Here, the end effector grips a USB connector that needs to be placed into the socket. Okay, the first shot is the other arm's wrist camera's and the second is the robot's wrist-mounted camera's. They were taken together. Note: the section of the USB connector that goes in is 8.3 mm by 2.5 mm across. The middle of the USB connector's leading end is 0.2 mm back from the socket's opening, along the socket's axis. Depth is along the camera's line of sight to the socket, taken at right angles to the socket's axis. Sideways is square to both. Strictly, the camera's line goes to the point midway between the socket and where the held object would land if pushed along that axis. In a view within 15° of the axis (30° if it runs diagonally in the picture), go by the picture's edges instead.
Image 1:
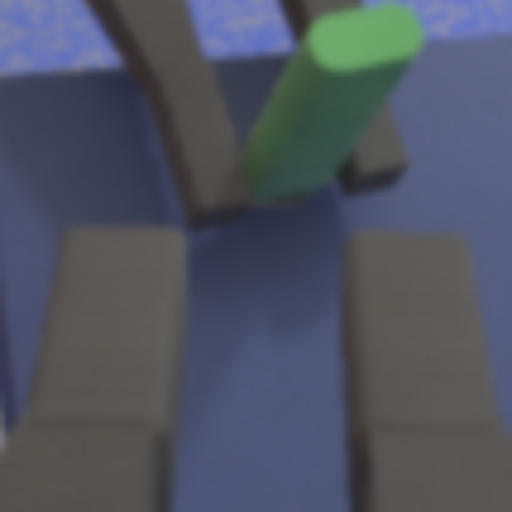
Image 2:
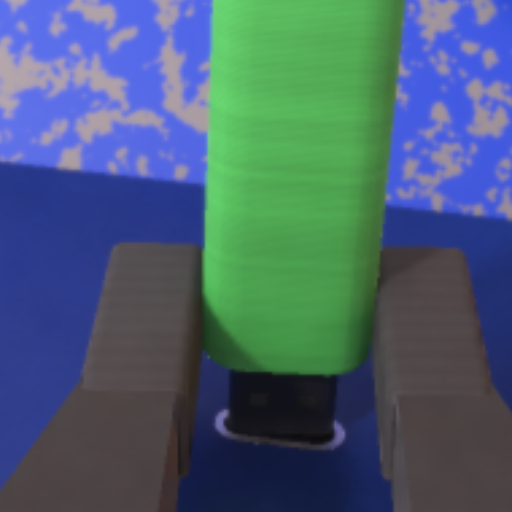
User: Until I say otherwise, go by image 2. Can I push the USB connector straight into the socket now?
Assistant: No. Roll the USB connector 8° clockwise, as seen from its rear end. Then push it straight in.
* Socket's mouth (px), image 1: [272, 189]
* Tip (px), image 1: [272, 189]
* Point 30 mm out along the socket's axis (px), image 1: [326, 102]
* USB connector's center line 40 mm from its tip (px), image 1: [347, 68]
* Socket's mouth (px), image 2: [279, 428]
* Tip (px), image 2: [280, 426]
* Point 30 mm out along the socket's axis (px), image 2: [303, 68]
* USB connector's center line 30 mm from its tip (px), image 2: [304, 66]
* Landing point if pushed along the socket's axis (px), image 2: [280, 427]
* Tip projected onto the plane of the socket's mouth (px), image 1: [272, 190]
